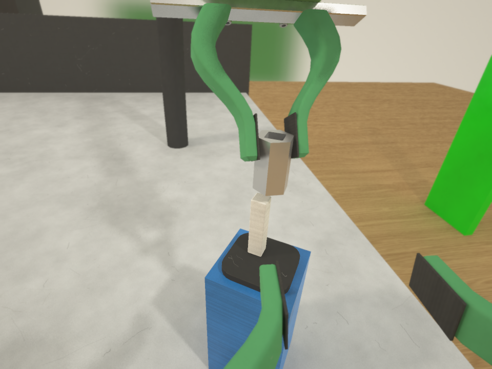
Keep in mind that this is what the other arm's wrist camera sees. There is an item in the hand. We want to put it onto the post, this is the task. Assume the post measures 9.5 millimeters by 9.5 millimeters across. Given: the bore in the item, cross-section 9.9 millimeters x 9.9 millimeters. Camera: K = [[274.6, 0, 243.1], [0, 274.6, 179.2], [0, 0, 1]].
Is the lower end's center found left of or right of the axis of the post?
right
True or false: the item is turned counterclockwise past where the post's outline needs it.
True
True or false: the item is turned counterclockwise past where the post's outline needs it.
True
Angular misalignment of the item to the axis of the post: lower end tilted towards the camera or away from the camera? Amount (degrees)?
0°
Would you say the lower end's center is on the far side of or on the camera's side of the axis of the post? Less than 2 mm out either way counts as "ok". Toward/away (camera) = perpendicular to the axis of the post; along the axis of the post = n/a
ok
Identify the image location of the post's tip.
x=261, y=197
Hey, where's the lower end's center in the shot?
x=270, y=187
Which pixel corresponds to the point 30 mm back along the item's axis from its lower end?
x=275, y=138
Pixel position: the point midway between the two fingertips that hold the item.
x=274, y=159
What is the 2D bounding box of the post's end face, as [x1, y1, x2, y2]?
[252, 192, 270, 203]
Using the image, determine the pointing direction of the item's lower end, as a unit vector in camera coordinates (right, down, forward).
[-0.04, 0.87, 0.50]
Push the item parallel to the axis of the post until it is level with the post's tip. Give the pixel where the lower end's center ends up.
x=269, y=197
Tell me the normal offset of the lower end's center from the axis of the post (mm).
4.6 mm
